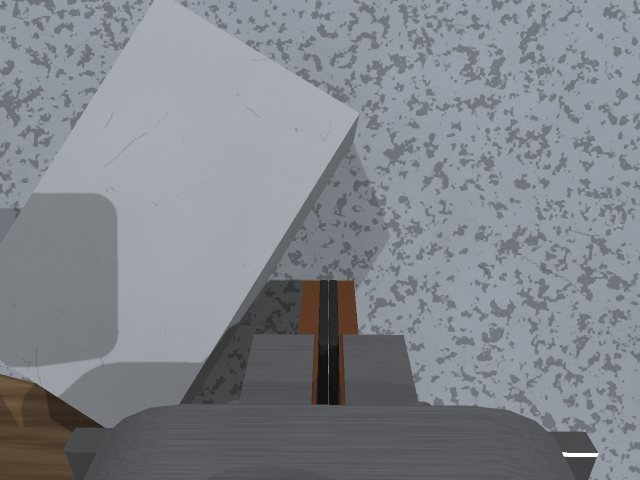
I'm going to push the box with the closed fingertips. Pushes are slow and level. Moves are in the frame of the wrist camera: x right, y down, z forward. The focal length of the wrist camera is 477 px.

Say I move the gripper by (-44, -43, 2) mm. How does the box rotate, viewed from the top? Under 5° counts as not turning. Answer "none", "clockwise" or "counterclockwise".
counterclockwise
